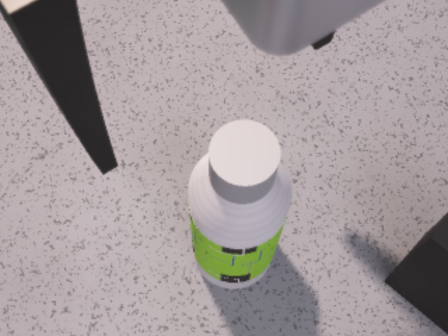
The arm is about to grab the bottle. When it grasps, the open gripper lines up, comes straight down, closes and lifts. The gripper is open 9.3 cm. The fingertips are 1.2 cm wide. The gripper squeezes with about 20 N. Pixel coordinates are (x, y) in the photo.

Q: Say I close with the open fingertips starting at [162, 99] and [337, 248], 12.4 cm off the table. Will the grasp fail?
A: No.
